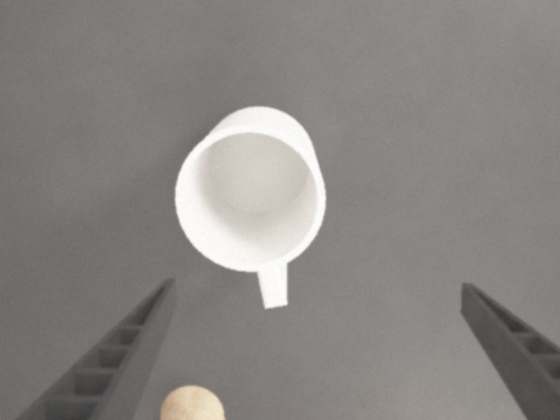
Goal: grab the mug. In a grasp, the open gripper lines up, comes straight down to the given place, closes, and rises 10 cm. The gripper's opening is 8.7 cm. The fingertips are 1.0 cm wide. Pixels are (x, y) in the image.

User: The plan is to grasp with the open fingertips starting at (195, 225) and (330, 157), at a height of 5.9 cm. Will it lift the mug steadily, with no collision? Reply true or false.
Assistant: true
